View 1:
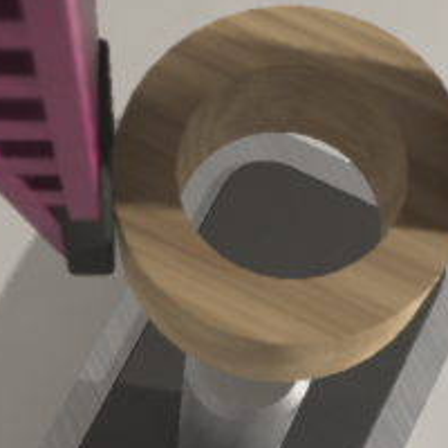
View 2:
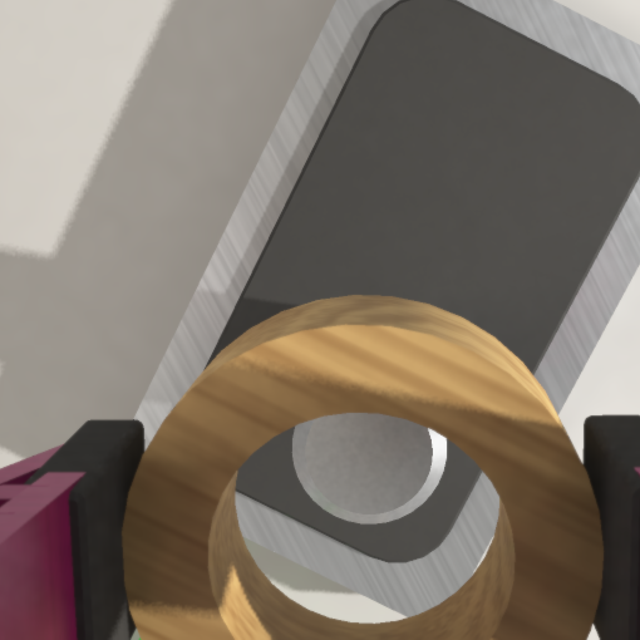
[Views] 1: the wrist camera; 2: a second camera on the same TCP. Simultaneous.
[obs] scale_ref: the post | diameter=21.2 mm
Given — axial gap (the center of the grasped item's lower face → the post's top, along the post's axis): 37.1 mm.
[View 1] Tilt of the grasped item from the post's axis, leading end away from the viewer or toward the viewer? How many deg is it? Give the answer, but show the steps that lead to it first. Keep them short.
If it were straight, the grasped item would be seen about 27° from end-on
It's seen about 24° from end-on
Its tail end leans 27 - 24 = 3° toward the viewer, so its leading end points away from the viewer
So: 3 deg away
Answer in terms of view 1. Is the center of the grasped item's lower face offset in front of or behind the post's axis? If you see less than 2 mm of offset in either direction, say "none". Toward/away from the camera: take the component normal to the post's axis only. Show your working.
View 1: leading end at (278, 227), post at (250, 358)
View 2: leading end at (366, 499), post at (369, 452)
Let g be the gap along the axis, d the offset away from view 1's camera, and s the offset to the right in view 1
s ≈ -0.9 mm
In view 1 it looks 17.4 mm out along the axis: 0.34 g + 0.94 d + 0.01 s = 17.4
In view 2 it looks 4.7 mm out along the axis: 0.26 g - 0.95 d + 0.19 s = 4.7
Solving: g = 37.2 mm, d = 5.1 mm
So: Behind
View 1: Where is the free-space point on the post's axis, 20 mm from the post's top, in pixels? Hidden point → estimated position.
(262, 312)
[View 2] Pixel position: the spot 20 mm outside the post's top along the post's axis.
(366, 497)
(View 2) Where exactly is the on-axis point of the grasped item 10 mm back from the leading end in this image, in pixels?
(363, 536)
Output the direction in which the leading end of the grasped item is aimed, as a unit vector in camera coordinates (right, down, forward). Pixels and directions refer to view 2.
[0.04, -0.17, 0.98]
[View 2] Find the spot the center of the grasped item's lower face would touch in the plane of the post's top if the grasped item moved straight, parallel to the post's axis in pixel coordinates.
(371, 416)
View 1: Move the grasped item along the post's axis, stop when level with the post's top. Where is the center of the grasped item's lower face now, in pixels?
(251, 329)
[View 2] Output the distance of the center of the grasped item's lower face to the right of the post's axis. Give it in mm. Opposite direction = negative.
0.3
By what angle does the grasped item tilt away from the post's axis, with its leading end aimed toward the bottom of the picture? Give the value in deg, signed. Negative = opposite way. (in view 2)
-2
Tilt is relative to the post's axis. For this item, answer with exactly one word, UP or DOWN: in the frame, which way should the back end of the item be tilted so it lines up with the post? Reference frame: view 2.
UP
